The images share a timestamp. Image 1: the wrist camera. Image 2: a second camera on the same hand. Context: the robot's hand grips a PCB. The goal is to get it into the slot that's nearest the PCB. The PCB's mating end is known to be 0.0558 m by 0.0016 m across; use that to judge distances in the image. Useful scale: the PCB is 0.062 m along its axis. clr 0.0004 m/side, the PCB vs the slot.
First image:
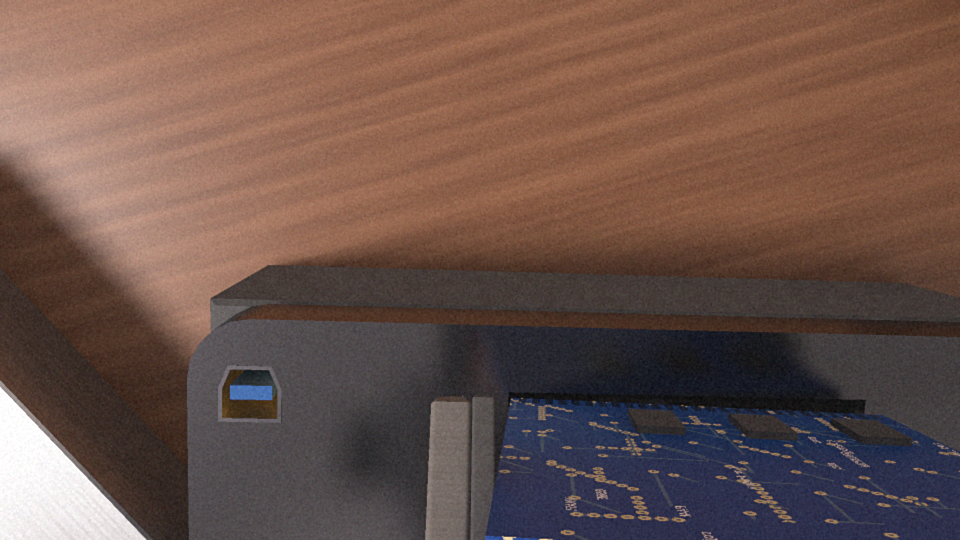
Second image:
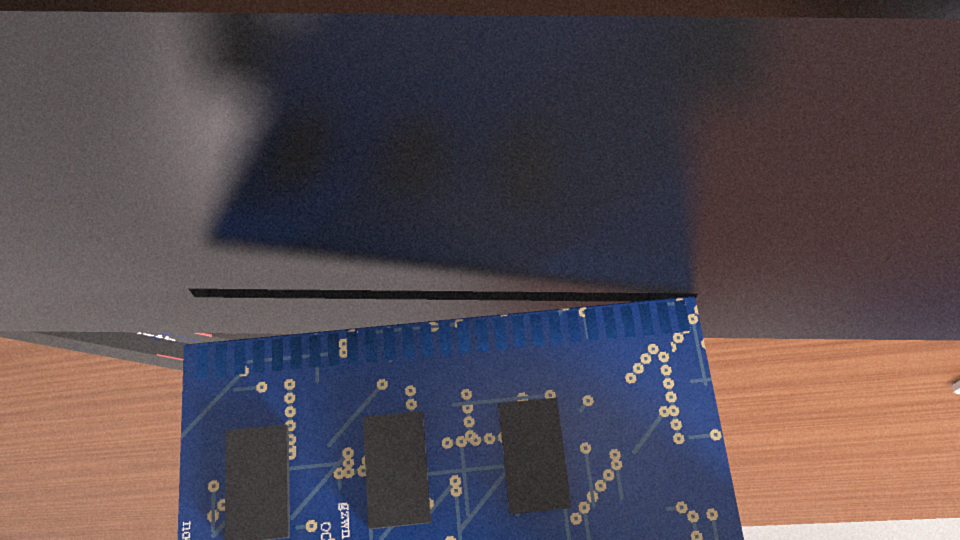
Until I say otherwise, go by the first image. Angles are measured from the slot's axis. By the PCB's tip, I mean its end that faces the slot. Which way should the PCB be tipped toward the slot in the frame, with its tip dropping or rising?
rising
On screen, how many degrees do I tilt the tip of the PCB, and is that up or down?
6.1°, up
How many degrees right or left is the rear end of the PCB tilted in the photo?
6.2° left.
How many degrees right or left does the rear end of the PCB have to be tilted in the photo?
6.2° right.
